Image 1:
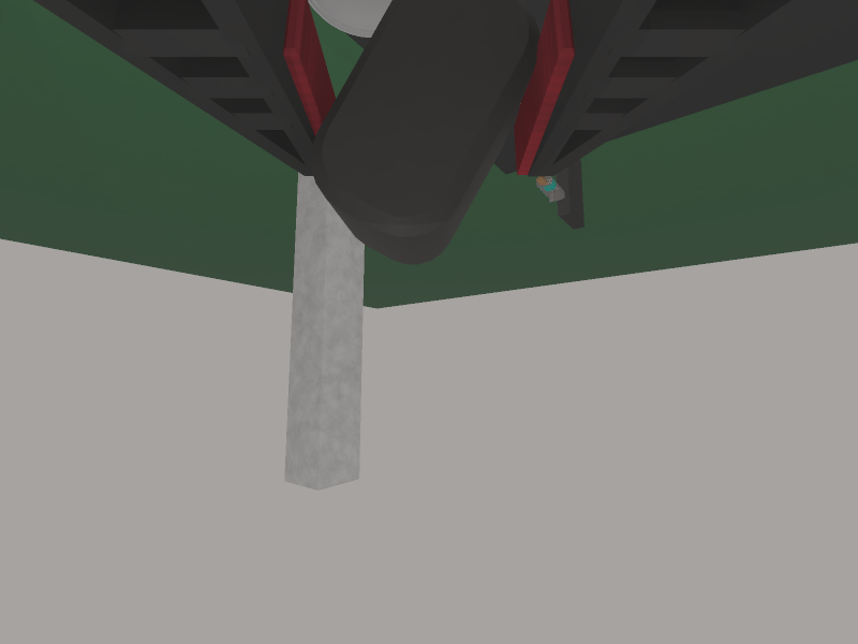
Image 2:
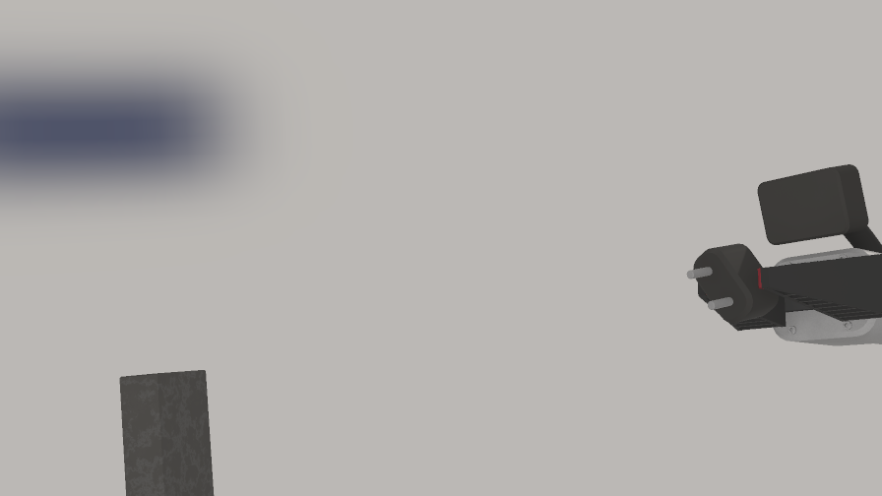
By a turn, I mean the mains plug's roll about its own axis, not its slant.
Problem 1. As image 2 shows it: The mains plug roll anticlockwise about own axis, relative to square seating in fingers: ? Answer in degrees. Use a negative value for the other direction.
28.9
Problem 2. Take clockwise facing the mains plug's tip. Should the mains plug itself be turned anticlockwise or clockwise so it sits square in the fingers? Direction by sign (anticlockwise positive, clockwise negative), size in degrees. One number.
-28.9
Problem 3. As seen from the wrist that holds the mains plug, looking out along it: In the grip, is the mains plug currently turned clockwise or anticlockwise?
clockwise
